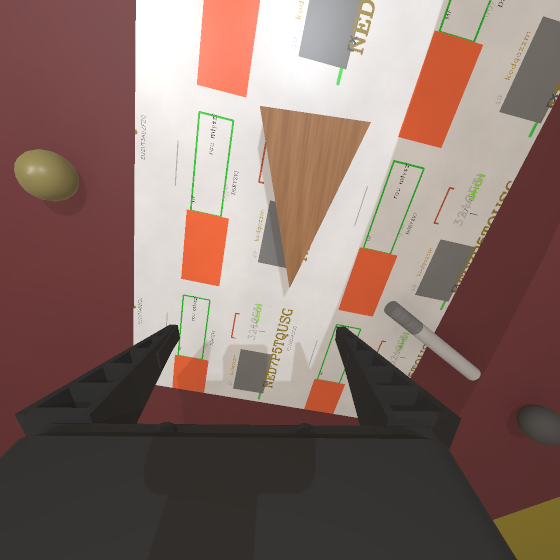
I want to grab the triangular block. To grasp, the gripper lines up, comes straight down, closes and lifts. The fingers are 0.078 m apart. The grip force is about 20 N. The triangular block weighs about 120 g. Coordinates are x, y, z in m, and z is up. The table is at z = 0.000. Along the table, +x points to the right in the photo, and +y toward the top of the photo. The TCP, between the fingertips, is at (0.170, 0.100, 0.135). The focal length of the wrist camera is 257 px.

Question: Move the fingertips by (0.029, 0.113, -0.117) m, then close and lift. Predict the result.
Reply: A finger hits the triangular block on the way in.

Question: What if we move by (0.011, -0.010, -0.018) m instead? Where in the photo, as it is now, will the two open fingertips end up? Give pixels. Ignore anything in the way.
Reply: (212, 328) and (347, 329)

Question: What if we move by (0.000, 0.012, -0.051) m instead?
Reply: (204, 273) and (321, 275)
